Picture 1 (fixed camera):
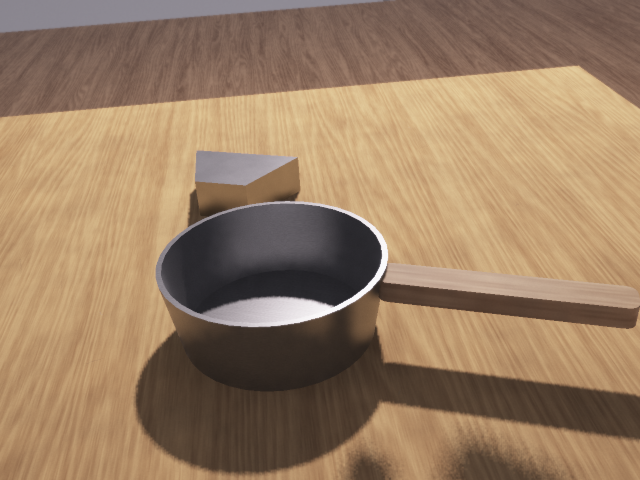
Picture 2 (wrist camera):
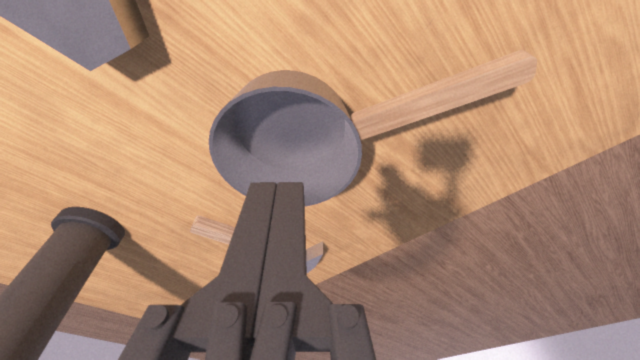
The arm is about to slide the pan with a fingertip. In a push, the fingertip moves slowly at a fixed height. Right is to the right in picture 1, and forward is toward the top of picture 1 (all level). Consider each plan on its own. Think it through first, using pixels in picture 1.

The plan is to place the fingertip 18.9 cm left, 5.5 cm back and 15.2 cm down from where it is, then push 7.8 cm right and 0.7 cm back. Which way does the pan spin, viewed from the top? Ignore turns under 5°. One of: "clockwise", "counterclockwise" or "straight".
Center of mass: (291, 301)
Path: (101, 270) to (218, 271)
Looking along the push, its line passes 0.2 cm left of the center of mass.
That leaves almost no lever to turn it.
Answer: straight

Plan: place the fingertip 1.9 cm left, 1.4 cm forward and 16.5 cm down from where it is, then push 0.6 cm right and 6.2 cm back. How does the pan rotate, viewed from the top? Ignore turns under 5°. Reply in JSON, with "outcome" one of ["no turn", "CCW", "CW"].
Center of mass: (291, 301)
Path: (356, 223) to (369, 269)
Looking along the push, its line passes 5.4 cm left of the center of mass.
Pushing on the left turns it clockwise.
Answer: {"outcome": "CW"}

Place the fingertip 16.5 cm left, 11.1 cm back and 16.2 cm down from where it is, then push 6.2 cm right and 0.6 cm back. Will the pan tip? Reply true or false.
Center of mass: (291, 301)
Path: (119, 335) to (222, 336)
The push is 3.2 cm up, and the edge of the base is 5.4 cm past the center of mass.
Tipping takes table friction over about 1.7, and most tables have less.
Answer: false
